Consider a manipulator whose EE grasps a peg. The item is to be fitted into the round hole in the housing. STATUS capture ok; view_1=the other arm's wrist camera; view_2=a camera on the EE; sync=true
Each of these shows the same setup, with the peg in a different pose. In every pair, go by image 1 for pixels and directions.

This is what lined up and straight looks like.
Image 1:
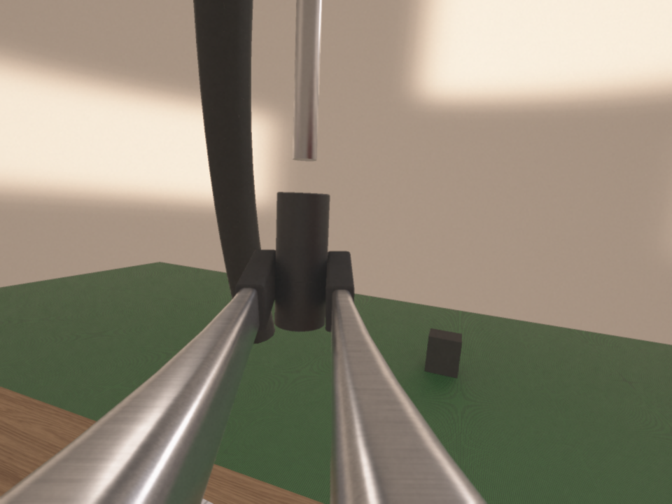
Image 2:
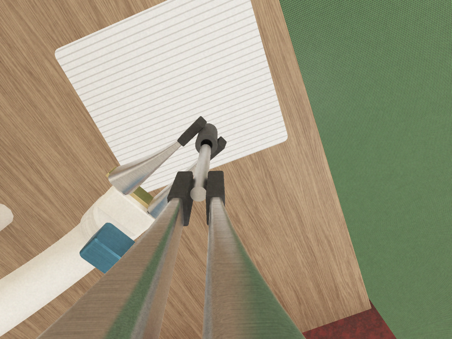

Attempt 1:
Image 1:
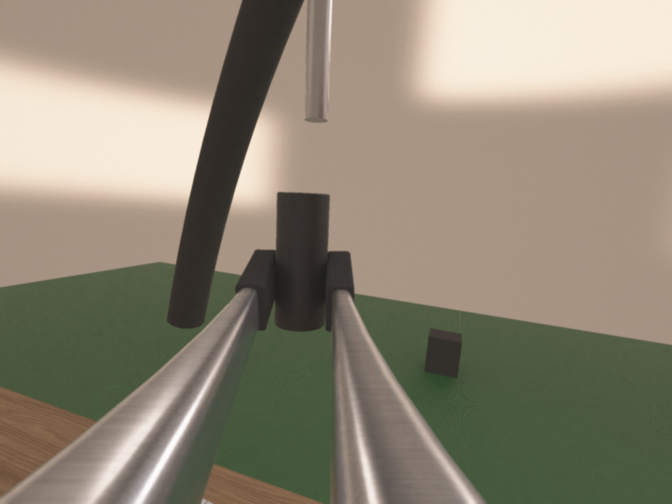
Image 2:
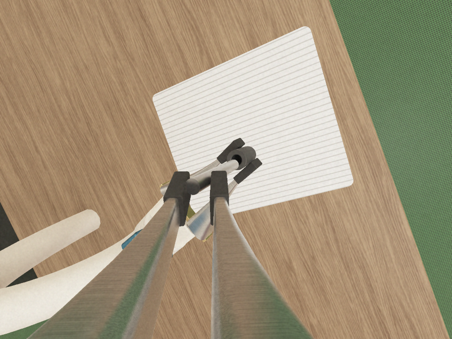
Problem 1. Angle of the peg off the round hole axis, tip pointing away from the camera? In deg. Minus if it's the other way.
0
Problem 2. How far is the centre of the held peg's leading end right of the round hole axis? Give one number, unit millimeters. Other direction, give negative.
3.5
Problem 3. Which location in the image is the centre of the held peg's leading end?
(316, 120)
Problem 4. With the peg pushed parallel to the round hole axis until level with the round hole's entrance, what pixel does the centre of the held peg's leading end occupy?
(313, 193)
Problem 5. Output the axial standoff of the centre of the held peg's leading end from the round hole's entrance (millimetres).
25.3
